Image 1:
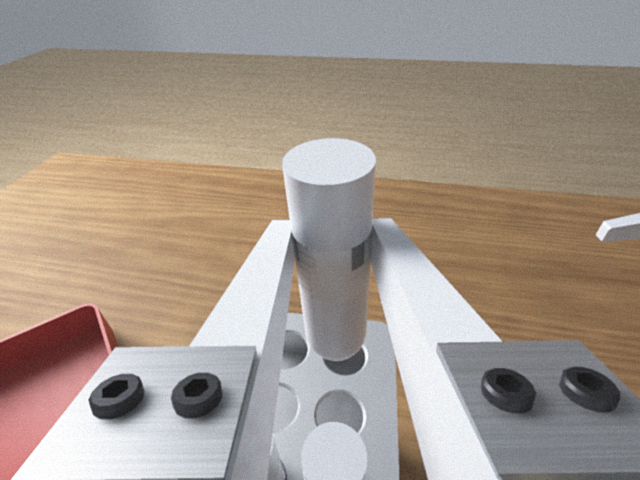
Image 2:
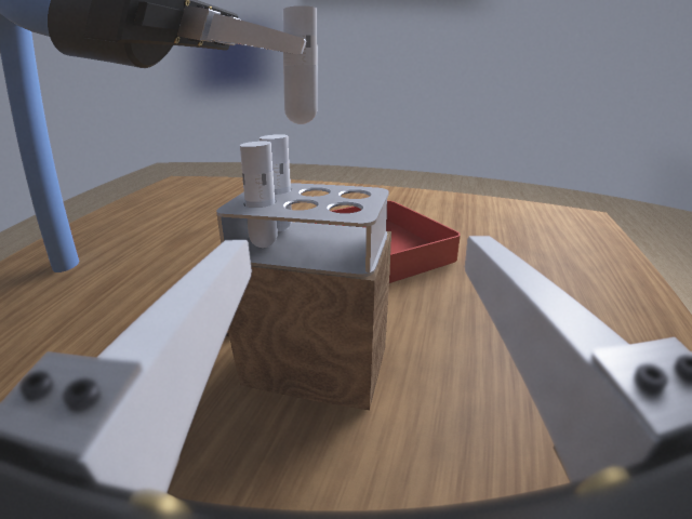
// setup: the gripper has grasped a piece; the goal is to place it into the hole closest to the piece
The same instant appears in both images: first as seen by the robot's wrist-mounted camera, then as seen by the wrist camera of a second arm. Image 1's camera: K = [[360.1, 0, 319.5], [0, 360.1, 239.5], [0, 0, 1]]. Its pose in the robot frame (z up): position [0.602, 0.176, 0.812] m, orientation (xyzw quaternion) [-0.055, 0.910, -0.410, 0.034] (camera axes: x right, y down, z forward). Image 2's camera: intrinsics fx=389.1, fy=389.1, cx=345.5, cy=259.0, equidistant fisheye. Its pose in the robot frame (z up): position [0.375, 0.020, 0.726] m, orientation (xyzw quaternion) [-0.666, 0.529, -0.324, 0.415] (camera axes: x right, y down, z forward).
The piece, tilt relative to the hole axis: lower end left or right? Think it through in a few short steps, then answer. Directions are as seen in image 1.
Lower end at (336, 345)
50 mm back along its center line: (332, 240)
If it were straight, that would be at (339, 240)
The difference has a component of 6.9 px left
At about 3.77 px/mm, that's 6.9 / 3.77 = 1.8 mm
Its rear end leans asin(1.8 / 50) = 2° that way, so its lower end points right
Answer: Right
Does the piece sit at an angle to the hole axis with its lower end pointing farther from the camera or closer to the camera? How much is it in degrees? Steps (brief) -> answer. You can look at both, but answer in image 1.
Lower end at (336, 345)
50 mm back along its center line: (332, 240)
If it were straight, that would be at (339, 240)
The difference has a component of 0.1 px farther from the camera
At about 2.5 px/mm, that's 0.1 / 2.5 = 0.0 mm
Its rear end leans asin(0.0 / 50) = 0° that way
Answer: 0°
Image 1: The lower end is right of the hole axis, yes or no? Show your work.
Lower end at (336, 345), hole at (339, 414)
Gap along the axis ≈ 53.1 mm
Pushed straight in, it lands at (334, 410)
Its miss has a component of 5.1 px left
Scale that way ≈ 2.21 px/mm
Offset = 5.1 / 2.21 = 2.3 mm
Answer: No
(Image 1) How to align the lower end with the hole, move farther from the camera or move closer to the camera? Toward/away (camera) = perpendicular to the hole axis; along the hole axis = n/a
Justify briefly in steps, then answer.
Image 1: lower end at (336, 345), hole at (339, 414)
Image 2: lower end at (301, 124), hole at (301, 204)
Let g be the gap along the axis, d the offset away from image 1's camera, and s the offset to the right in image 1
s ≈ -2.3 mm
In image 1 it looks 22.1 mm out along the axis: 0.39 g + 0.92 d + 0.02 s = 22.1
In image 2 it looks 51.0 mm out along the axis: 0.95 g - 0.09 d - 0.3 s = 51.0
Solving: g = 53.1 mm, d = 1.6 mm
Answer: Closer
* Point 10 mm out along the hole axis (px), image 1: (340, 404)
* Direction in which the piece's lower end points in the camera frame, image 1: [0.05, 0.75, 0.66]
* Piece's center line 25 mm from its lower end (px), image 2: (300, 84)
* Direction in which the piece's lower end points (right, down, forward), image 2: [0.00, 0.91, 0.41]
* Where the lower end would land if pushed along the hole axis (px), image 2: (304, 203)
